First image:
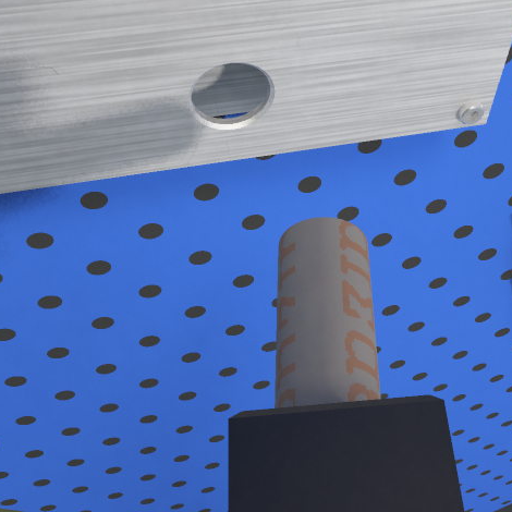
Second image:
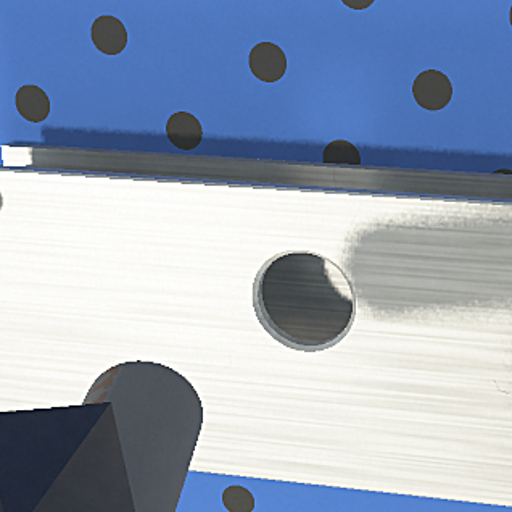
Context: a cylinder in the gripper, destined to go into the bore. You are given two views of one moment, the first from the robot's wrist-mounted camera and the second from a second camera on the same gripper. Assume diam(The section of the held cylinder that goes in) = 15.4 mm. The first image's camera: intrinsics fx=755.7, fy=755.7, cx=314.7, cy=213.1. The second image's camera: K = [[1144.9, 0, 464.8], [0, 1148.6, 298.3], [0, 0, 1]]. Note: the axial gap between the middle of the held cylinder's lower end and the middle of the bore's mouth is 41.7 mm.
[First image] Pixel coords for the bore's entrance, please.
(231, 97)
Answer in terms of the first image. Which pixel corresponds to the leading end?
(323, 247)
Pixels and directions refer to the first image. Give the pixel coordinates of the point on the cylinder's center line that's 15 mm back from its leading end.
(325, 319)
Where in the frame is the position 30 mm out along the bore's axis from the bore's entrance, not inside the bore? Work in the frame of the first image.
(262, 207)
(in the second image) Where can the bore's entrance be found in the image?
(303, 301)
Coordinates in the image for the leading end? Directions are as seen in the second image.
(144, 412)
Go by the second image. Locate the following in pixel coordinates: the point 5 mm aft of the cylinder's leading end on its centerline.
(136, 431)
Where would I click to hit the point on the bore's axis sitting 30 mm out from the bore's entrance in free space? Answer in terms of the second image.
(235, 374)
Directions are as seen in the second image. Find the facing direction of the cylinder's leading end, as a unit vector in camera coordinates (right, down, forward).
[-0.05, -0.41, 0.91]
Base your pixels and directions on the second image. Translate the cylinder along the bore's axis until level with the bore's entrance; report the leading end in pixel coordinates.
(256, 303)
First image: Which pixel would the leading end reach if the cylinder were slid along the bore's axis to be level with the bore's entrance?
(271, 88)
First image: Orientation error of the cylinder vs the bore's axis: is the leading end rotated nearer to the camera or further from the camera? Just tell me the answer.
further
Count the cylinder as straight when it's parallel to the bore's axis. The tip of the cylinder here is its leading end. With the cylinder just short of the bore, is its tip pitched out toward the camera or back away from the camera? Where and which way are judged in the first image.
Back away from the camera
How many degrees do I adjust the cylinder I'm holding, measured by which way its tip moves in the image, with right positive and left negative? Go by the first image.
-13°
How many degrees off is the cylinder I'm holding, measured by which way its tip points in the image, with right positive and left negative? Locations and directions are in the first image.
13°
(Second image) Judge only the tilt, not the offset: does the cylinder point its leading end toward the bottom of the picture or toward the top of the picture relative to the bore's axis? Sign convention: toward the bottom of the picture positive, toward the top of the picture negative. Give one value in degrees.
-4
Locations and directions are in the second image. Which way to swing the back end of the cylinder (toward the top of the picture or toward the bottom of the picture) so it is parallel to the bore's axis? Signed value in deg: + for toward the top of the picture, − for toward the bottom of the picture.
4
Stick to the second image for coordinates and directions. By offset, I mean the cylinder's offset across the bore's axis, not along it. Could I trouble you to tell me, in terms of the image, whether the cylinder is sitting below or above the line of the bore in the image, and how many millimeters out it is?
Below, 1.0 mm
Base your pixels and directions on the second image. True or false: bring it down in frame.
False
